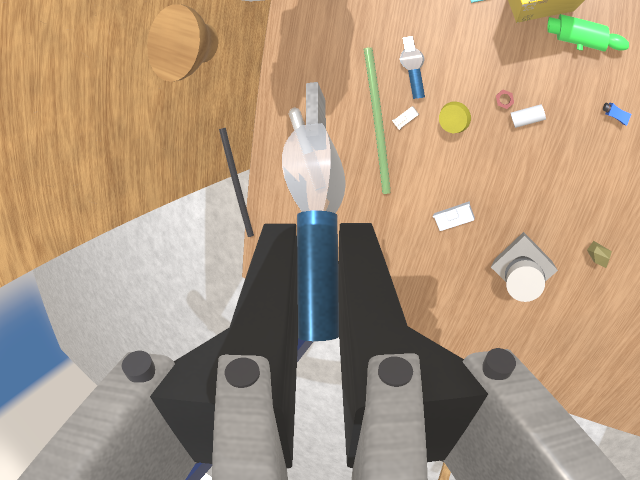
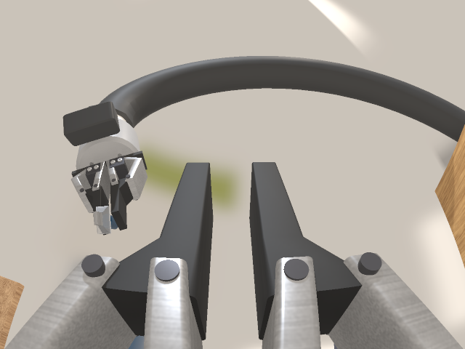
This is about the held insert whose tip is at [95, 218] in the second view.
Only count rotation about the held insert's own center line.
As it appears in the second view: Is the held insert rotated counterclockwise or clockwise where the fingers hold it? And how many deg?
Clockwise, 12.2 degrees
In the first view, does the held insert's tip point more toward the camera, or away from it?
Away
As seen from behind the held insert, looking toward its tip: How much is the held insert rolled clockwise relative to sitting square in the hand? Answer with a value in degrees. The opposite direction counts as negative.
-12.2
